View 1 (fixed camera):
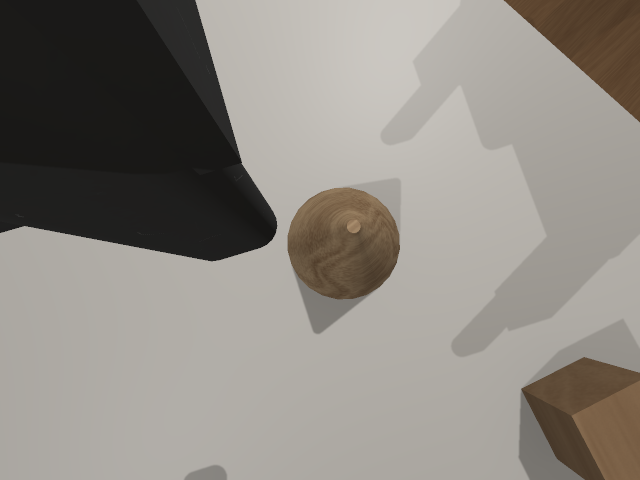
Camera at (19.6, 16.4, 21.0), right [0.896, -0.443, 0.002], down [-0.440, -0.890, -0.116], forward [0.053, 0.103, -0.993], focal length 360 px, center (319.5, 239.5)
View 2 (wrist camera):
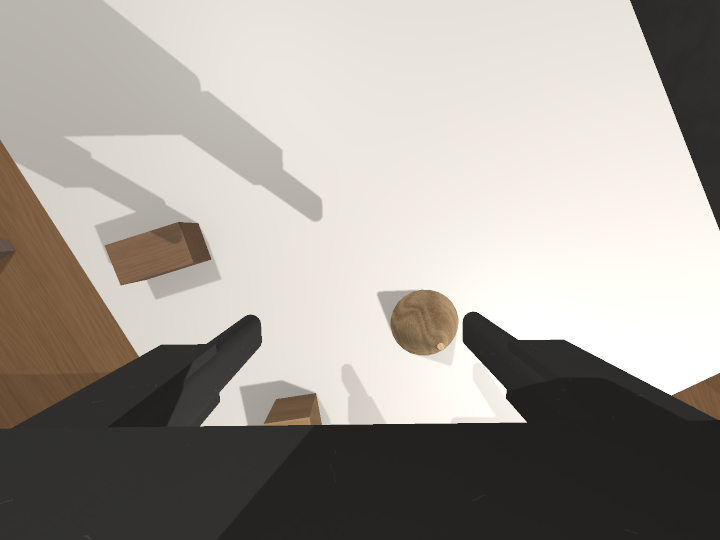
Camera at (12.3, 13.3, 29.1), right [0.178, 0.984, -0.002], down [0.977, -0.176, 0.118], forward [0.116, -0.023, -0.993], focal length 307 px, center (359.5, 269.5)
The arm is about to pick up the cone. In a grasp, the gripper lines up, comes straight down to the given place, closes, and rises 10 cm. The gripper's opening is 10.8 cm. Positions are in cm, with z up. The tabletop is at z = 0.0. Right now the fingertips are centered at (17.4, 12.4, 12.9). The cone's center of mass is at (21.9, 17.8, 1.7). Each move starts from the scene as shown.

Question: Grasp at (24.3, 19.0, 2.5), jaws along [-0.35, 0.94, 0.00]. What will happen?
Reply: It slips out as the fingers close.

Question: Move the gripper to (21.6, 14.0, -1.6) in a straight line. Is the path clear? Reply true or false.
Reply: false

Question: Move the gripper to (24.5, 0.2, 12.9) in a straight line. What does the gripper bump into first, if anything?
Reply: Nothing

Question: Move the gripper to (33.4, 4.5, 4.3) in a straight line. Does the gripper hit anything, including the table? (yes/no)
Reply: no

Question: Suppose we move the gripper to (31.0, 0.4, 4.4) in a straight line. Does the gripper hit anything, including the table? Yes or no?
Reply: No
